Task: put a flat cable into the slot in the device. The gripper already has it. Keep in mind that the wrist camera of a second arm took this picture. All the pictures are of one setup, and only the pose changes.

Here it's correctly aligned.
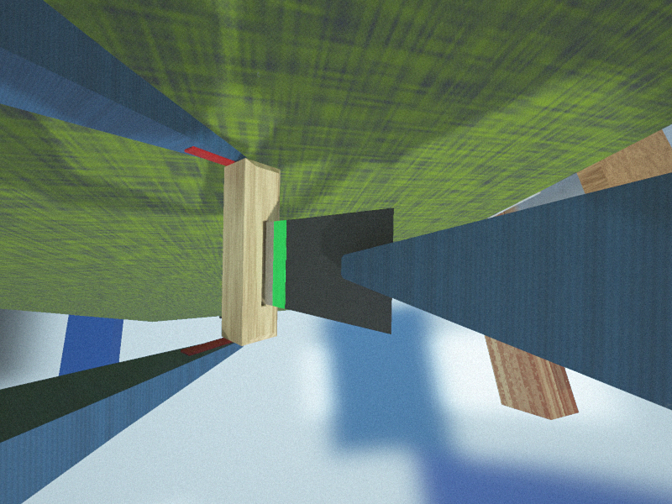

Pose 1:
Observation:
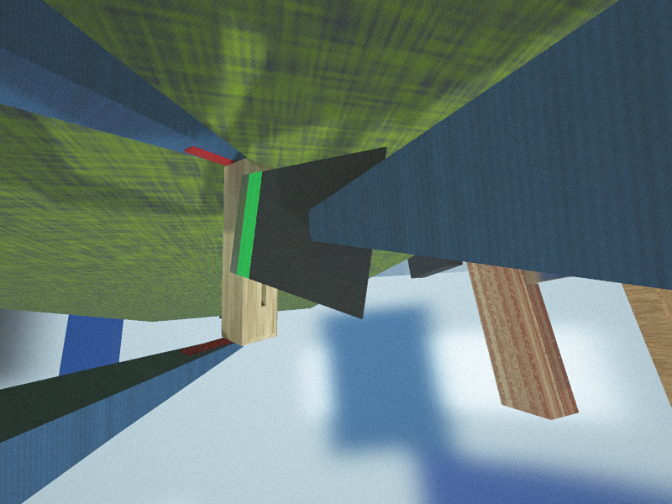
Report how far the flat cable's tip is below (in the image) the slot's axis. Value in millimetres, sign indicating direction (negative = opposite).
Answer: -11.6
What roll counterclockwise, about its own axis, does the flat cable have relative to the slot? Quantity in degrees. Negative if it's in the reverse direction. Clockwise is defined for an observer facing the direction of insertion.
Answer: -3.4
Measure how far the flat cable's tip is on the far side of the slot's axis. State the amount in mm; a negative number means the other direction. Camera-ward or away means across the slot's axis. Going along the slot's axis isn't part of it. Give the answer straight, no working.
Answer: -12.6
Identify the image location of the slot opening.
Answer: (265, 263)
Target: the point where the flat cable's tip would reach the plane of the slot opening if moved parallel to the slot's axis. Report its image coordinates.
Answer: (226, 225)
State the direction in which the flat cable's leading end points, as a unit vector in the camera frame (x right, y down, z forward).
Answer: [-0.72, -0.12, 0.68]

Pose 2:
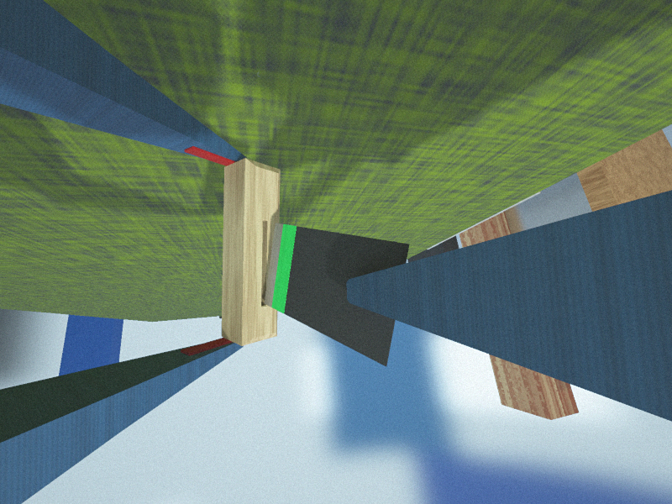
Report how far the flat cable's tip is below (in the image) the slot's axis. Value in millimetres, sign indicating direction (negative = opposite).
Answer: +0.1
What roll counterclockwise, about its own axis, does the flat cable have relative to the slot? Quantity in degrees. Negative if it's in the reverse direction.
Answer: -1.3
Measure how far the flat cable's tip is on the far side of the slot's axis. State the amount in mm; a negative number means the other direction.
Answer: +0.4
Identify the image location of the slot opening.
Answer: (265, 263)
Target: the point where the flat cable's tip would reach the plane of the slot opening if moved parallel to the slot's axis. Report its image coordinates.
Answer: (266, 263)
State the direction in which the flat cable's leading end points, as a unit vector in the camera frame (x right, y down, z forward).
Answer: [-0.75, -0.18, 0.64]
